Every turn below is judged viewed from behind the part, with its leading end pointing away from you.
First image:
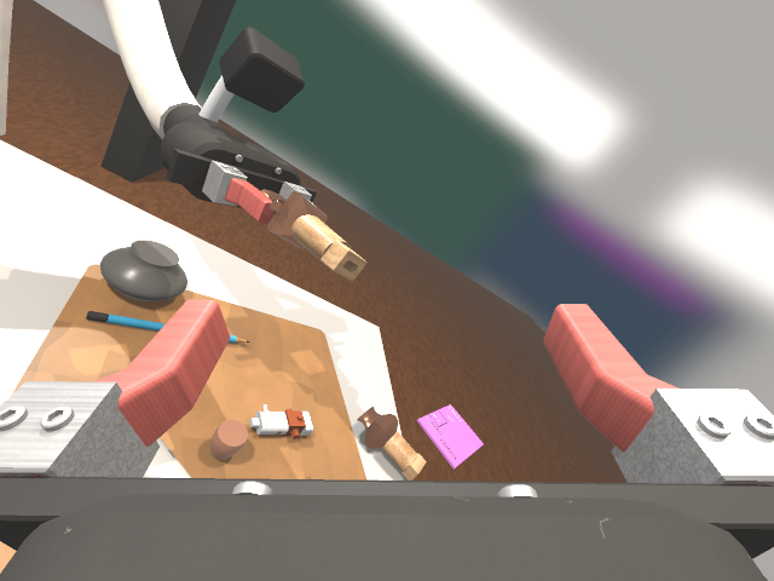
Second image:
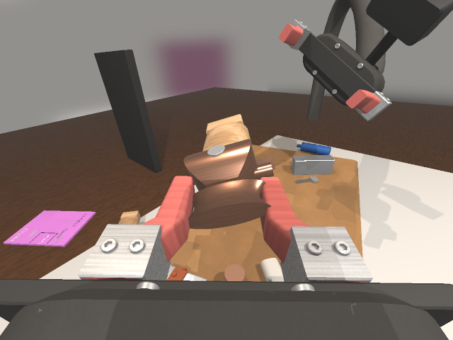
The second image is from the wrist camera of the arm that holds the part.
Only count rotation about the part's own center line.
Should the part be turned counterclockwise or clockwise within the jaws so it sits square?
clockwise
